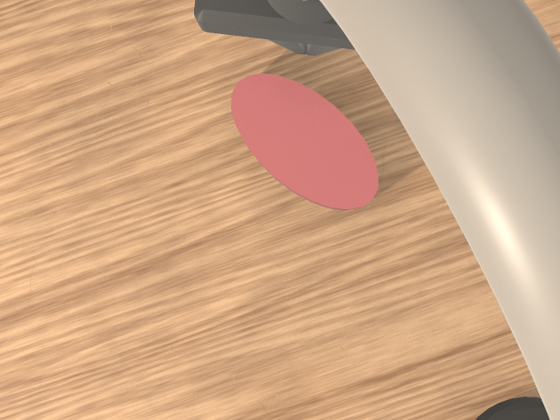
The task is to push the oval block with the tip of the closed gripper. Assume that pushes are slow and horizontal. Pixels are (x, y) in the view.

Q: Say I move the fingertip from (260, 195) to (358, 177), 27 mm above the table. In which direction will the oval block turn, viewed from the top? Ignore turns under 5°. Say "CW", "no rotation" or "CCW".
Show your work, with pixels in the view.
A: In the view, it goes mostly right.
The center of mass is at (304, 143).
The push's line passes below the center of mass.
Pushing right, below the center of mass, turns it counterclockwise.
Answer: CCW
